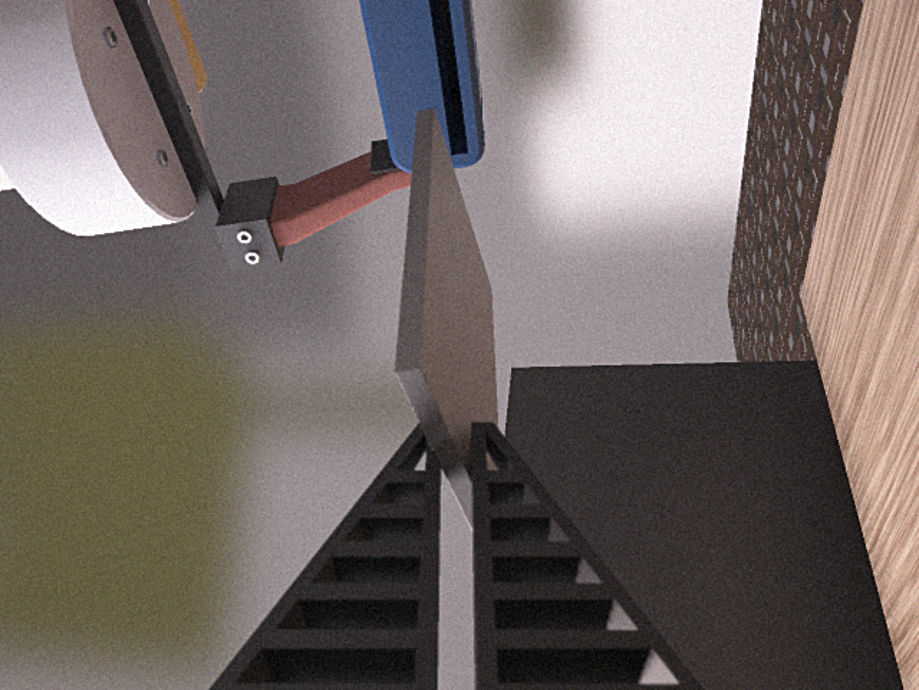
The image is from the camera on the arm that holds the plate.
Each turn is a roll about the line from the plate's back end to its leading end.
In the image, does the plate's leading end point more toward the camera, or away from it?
away

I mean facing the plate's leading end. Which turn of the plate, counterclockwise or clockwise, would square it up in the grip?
counterclockwise
